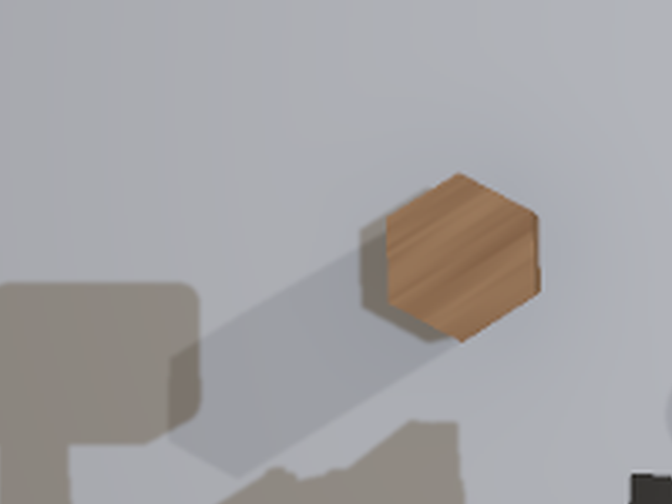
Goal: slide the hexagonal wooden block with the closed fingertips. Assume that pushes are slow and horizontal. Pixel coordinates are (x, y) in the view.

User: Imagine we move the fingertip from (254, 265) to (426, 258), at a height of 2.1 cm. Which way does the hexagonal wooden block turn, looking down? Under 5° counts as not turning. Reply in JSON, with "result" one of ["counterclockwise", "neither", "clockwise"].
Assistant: {"result": "neither"}
